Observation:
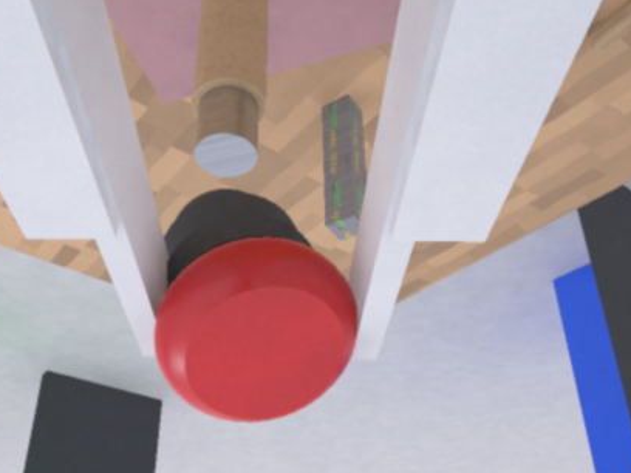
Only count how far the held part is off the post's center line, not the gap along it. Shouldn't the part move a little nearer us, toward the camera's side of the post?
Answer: Yes
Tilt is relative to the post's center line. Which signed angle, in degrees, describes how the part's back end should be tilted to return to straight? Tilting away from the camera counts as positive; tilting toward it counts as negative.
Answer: +30°
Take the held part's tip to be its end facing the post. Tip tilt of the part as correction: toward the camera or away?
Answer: As correction, the tip should be tilted 30° toward the camera.
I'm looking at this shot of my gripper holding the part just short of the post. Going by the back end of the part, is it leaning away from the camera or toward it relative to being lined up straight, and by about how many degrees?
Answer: Toward the camera, 30°
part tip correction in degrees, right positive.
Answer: 10
